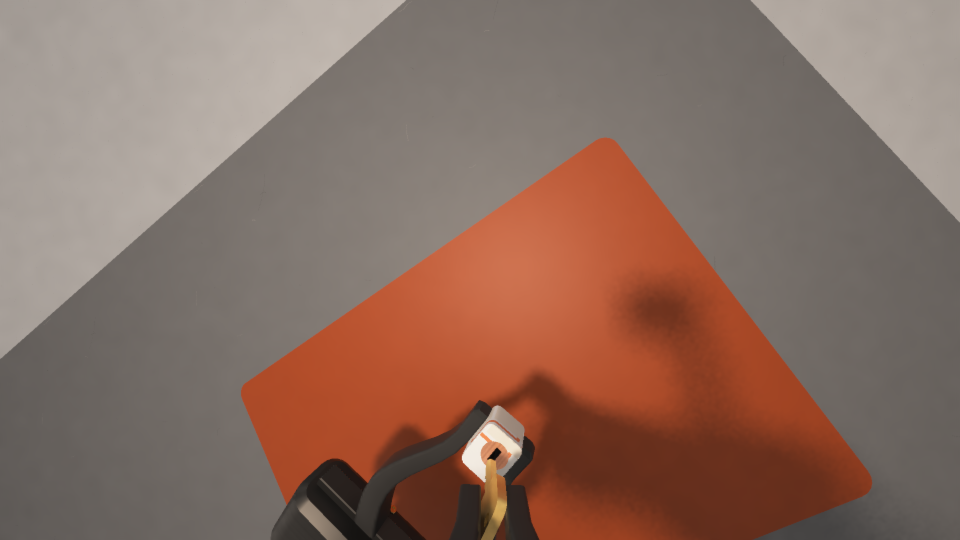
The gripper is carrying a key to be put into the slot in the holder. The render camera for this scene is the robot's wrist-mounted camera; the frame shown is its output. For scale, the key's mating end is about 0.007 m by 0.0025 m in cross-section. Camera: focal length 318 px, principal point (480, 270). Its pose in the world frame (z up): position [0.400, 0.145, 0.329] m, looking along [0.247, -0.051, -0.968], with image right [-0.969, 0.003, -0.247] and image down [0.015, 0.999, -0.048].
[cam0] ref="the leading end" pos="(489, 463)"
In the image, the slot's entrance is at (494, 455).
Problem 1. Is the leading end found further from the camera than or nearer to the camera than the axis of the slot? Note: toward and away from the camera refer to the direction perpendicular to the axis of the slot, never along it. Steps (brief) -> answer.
Leading end at (489, 463), slot at (494, 455)
Gap along the axis ≈ 5.3 mm
Pushed straight in, it lands at (491, 456)
Its miss has a component of 1.9 px further from the camera
Scale that way ≈ 2.11 px/mm
Offset = 1.9 / 2.11 = 0.9 mm
Answer: further
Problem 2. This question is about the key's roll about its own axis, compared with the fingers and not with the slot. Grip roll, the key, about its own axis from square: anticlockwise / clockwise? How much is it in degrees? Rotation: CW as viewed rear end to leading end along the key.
clockwise, 25°
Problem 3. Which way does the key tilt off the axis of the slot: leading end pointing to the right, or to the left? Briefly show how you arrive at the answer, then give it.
Leading end at (489, 463)
30 mm back along its center line: (491, 515)
If it were straight, that would be at (475, 513)
The difference has a component of 15.9 px to the right
At about 2.95 px/mm, that's 15.9 / 2.95 = 5.4 mm
Its rear end leans asin(5.4 / 30) = 10° that way, so its leading end points to the left
Answer: left
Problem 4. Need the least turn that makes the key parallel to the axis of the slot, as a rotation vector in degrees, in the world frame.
[0, 11, 0]
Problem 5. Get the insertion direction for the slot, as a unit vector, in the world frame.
[0.05, -0.04, -1.00]
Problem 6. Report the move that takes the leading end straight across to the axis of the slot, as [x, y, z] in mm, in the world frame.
[-1.3, -0.5, 0.0]
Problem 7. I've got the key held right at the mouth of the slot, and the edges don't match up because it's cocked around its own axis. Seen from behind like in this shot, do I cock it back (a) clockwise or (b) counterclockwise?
a
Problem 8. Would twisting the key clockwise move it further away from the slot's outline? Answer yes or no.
No
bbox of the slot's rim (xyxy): [486, 447, 502, 463]
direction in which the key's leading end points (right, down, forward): [0.02, 0.00, 1.00]
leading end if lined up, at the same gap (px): (492, 462)
